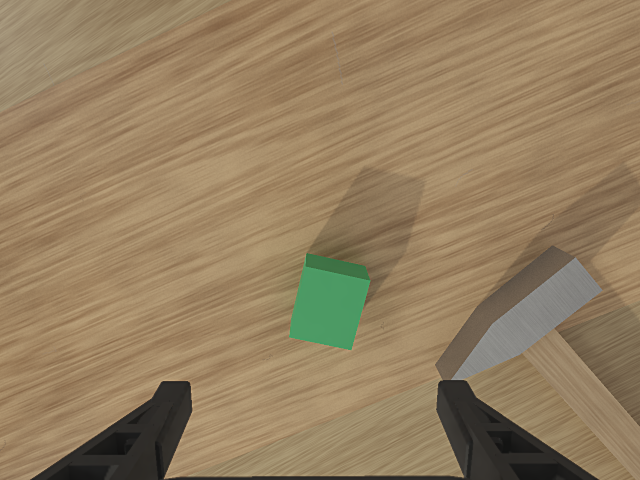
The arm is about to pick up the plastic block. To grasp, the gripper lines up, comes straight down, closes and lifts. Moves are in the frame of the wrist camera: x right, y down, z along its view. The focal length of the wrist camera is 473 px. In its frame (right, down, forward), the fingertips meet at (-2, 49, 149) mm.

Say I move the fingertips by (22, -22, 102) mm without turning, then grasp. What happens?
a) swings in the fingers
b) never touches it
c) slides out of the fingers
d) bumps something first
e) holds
e

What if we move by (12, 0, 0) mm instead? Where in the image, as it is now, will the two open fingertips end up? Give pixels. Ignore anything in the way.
(231, 396) and (476, 396)

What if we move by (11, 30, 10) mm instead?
(233, 476) and (463, 475)

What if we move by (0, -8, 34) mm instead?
(215, 346) and (414, 345)
